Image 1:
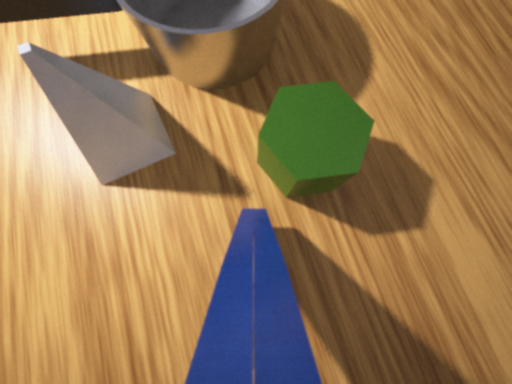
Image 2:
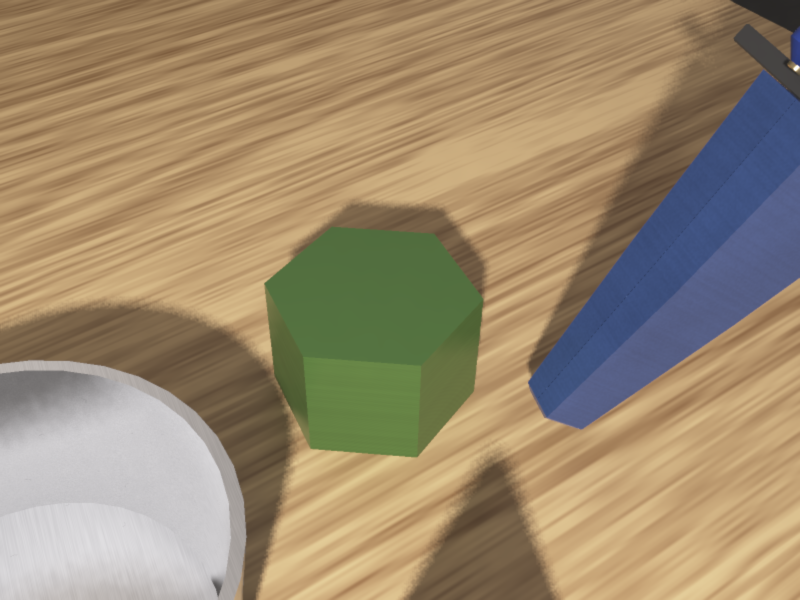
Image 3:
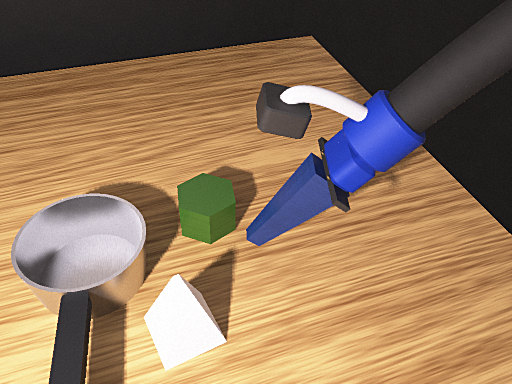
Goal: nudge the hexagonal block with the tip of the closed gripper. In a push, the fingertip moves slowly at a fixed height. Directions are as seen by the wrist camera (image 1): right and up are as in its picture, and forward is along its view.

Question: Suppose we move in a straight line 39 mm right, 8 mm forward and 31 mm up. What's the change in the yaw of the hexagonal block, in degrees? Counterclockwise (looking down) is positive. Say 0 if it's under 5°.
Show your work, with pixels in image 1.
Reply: The push goes from (253, 218) to (310, 172).
In image 1, it goes mostly right.
The center of mass is at (308, 144). Projected to the push's height, it's at (304, 150).
The push's line passes below the center of mass.
Pushing right, below the center of mass, turns it counterclockwise.
Answer: 27

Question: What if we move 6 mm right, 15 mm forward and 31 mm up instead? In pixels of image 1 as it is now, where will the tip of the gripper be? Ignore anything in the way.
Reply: (262, 173)

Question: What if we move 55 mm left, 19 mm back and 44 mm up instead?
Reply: (156, 145)

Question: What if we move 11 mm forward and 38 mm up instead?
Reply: (254, 162)
